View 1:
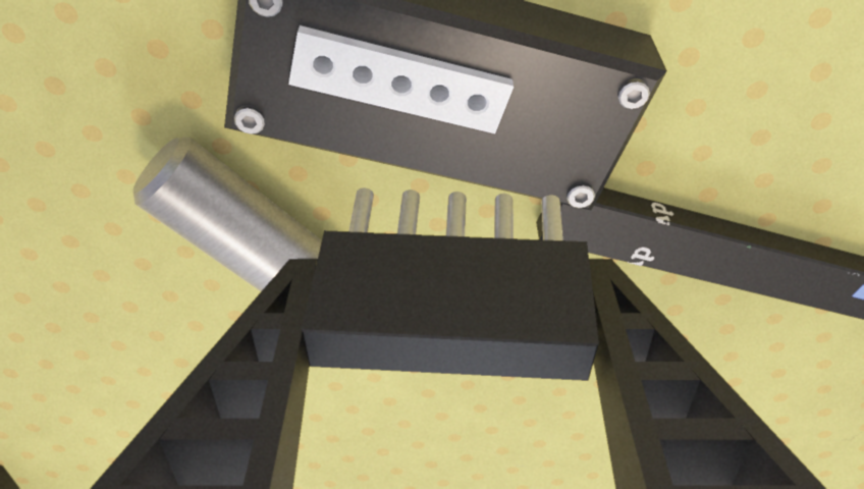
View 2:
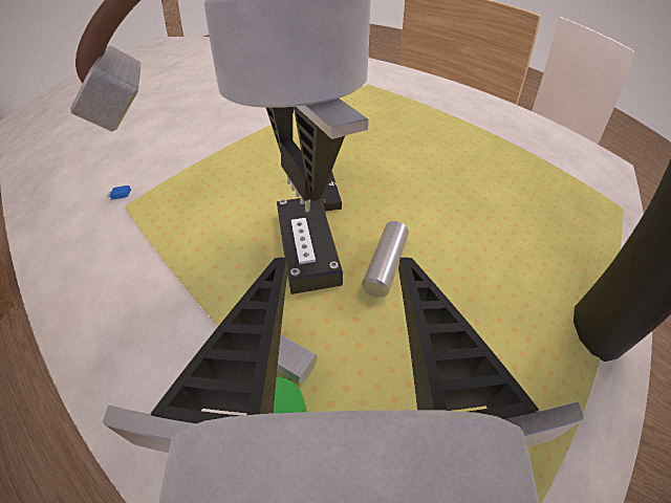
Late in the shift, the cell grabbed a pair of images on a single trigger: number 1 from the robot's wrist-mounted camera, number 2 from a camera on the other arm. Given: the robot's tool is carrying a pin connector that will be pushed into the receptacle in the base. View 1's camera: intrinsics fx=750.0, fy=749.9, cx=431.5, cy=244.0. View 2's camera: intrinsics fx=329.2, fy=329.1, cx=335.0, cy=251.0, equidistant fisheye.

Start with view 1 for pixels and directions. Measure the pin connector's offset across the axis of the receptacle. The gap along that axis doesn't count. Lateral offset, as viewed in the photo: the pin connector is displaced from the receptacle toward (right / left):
Right
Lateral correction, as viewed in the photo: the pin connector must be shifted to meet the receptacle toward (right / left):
Left
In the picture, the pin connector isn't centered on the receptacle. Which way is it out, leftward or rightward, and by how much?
Rightward, 10.7 mm
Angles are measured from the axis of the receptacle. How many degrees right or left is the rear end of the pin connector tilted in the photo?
3° left.
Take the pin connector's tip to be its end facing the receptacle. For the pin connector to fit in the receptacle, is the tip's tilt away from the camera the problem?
No
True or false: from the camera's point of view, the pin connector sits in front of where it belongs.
False
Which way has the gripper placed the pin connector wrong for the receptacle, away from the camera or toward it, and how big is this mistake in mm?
Away from the camera, 3.1 mm.
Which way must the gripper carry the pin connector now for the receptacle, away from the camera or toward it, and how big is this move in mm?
Toward the camera, 3.1 mm.
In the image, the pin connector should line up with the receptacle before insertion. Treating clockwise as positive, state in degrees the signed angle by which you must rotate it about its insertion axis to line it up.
+16°
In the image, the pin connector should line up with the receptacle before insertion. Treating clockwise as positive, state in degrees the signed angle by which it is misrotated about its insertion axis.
-16°
